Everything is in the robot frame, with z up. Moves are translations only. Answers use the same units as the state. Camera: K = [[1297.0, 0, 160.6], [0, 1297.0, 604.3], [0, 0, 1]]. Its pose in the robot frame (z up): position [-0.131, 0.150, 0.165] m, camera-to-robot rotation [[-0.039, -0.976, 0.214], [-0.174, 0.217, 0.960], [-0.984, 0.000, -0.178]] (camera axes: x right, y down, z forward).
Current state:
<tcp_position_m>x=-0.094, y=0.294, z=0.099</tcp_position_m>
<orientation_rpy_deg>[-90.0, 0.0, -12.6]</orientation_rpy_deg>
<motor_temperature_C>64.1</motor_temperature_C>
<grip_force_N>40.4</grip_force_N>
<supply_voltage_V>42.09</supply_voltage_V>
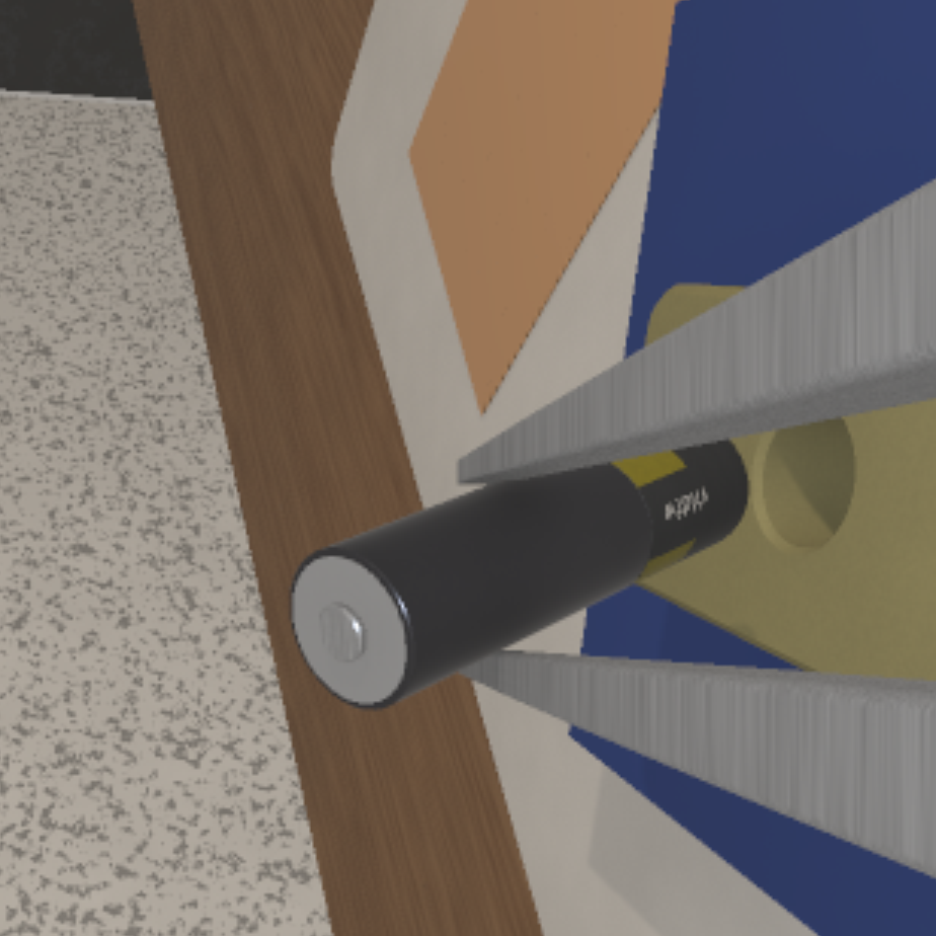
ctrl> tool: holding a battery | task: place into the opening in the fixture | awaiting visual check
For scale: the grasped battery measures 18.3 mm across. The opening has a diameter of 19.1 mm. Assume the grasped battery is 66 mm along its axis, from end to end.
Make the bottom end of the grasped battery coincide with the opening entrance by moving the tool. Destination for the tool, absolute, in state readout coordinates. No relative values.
x=-0.094, y=0.292, z=0.083
